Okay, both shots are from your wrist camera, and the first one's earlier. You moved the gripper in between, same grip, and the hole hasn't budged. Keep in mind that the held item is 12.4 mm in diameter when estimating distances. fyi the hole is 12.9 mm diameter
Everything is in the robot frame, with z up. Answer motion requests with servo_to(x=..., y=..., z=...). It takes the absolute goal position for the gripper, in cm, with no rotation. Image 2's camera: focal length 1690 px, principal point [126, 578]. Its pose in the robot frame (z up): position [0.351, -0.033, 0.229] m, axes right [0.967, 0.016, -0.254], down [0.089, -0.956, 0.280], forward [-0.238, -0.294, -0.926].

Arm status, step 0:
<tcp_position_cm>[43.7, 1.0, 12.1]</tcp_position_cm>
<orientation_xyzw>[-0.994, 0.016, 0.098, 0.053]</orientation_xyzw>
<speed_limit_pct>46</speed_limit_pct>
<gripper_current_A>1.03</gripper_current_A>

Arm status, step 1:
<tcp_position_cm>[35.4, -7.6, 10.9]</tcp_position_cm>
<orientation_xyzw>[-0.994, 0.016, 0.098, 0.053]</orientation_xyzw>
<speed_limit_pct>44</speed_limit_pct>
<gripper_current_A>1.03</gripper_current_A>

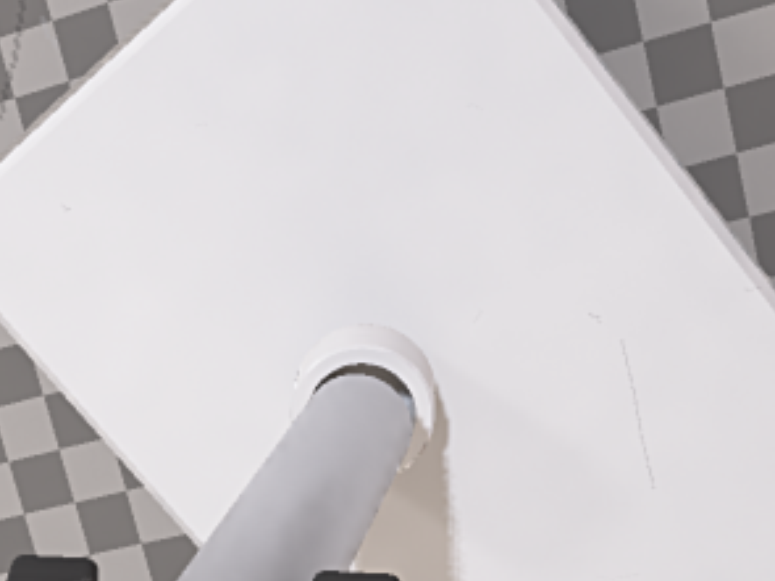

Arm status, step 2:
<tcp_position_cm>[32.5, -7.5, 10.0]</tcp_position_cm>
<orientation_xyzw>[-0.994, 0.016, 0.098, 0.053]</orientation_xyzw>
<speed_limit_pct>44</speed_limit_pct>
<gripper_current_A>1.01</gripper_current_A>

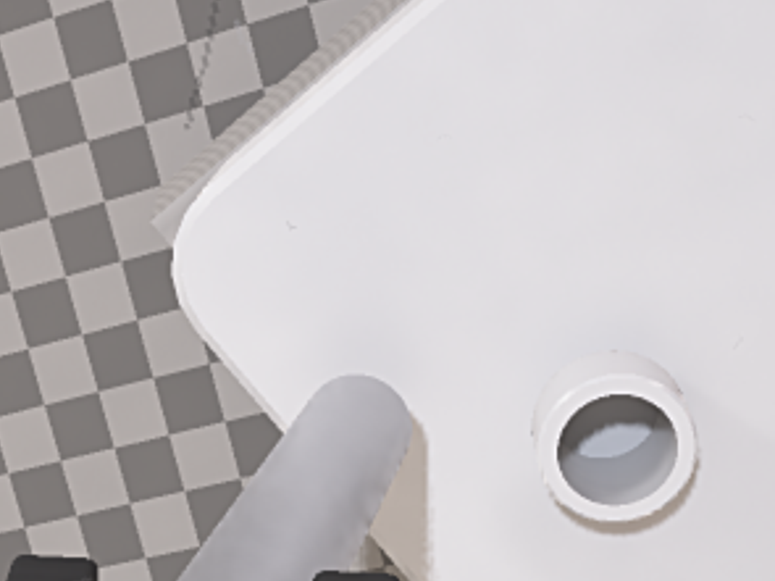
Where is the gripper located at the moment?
[32.5, -7.5, 10.0]
